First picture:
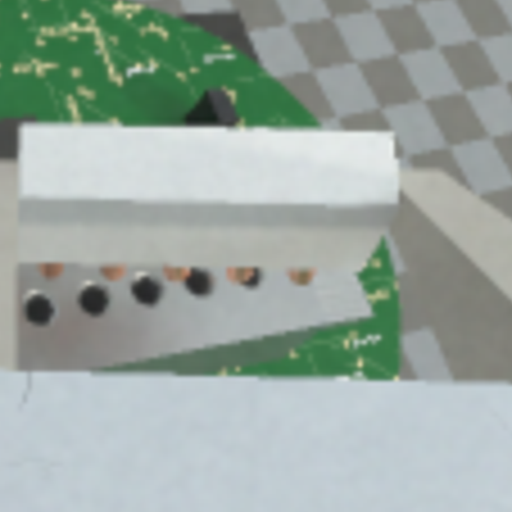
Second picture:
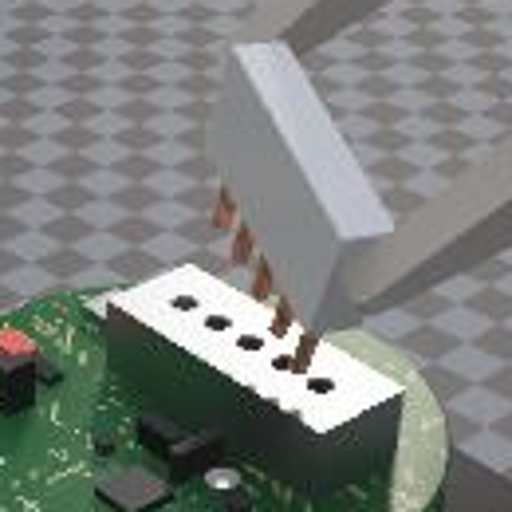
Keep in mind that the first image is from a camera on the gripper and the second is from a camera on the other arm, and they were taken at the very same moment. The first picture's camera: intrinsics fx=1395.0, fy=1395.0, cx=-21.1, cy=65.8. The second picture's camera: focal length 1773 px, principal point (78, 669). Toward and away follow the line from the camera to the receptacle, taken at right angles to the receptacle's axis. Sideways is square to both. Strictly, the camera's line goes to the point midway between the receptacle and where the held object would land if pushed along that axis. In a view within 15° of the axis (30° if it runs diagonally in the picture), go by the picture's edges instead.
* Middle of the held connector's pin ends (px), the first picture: (175, 270)
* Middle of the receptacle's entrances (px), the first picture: (147, 289)
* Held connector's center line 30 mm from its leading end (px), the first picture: (204, 170)
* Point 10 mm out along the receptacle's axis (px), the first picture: (177, 258)
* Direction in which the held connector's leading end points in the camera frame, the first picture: [0.01, 0.49, 0.87]
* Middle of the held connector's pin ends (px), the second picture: (258, 294)
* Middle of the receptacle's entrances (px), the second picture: (250, 342)
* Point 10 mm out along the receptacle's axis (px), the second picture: (254, 287)
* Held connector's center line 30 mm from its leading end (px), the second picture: (309, 146)
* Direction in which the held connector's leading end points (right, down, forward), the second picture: [-0.16, 0.54, 0.83]
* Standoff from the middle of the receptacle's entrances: 8.5 mm
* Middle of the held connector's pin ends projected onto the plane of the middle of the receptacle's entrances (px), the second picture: (255, 340)
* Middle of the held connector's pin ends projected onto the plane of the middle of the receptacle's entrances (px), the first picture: (150, 296)
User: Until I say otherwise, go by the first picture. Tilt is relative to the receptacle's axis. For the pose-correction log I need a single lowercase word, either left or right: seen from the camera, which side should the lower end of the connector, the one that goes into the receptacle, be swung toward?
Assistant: left
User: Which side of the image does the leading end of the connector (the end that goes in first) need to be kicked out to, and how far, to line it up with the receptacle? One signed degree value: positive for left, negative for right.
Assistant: 10°
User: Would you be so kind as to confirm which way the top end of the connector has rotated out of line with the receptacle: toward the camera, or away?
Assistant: Toward
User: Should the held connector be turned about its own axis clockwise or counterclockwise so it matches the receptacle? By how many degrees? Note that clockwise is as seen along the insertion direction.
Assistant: Counterclockwise, 18°
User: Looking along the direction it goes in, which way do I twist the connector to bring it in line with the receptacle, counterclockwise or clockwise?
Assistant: Twist it 18° counterclockwise.
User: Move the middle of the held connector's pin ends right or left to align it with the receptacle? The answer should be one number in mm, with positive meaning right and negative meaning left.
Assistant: -0.9
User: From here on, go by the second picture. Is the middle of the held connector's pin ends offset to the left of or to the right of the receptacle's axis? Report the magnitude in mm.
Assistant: Right, 0.7 mm
